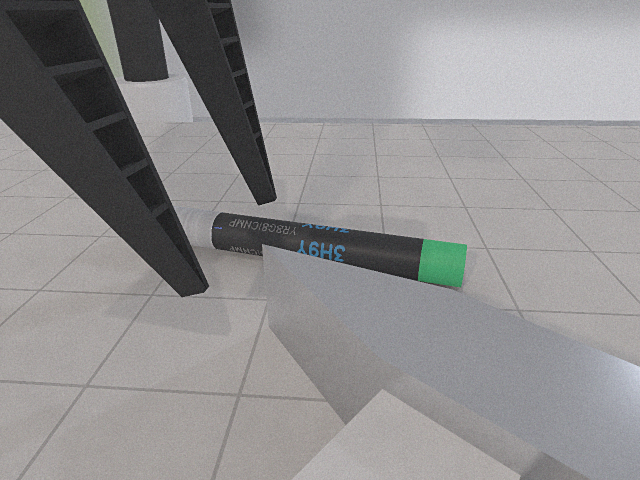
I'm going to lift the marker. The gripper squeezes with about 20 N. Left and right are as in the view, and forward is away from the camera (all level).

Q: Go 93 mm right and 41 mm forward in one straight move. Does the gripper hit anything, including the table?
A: Yes.
